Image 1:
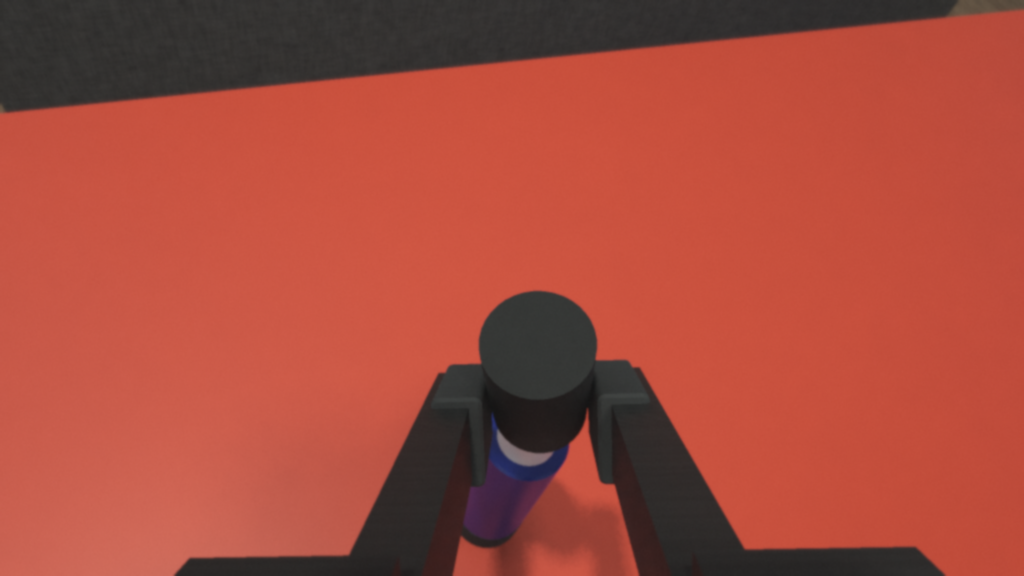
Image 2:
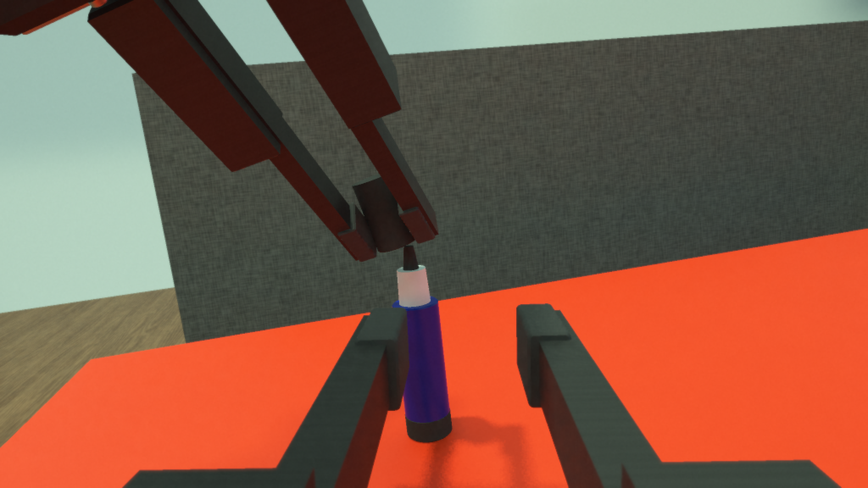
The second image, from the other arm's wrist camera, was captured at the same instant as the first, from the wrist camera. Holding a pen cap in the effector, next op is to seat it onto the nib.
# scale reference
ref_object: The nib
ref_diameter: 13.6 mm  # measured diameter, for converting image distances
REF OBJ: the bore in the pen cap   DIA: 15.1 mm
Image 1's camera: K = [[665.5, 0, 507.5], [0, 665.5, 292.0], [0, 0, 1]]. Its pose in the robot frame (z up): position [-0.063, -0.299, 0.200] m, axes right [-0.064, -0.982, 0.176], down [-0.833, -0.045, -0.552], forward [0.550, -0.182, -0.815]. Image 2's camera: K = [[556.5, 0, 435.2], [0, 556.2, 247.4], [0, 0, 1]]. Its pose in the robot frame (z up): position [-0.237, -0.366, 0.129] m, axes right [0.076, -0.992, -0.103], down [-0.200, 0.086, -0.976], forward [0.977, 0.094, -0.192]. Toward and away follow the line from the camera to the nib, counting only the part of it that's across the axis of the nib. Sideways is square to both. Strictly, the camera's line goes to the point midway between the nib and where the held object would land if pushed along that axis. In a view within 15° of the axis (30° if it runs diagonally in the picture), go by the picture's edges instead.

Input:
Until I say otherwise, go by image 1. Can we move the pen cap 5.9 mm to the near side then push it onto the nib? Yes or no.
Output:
No. That move goes the wrong way. Swing the pen cap's top 9 deg right and 11 deg to the far side, pivoting on its bottom. Move the pen cap 5.9 mm to the far side. Then push it straight on.
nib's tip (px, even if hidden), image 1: [552, 388]
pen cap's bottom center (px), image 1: [539, 406]
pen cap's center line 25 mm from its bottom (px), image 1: [537, 353]
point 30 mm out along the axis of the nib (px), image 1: [596, 306]
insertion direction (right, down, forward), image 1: [-0.18, 0.55, 0.81]
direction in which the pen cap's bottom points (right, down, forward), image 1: [0.05, 0.48, 0.88]
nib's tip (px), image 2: [408, 246]
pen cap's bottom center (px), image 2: [398, 243]
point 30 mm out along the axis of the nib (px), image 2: [400, 174]
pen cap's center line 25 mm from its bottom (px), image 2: [376, 187]
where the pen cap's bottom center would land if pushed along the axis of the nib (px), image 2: [398, 249]
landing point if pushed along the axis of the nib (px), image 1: [537, 411]
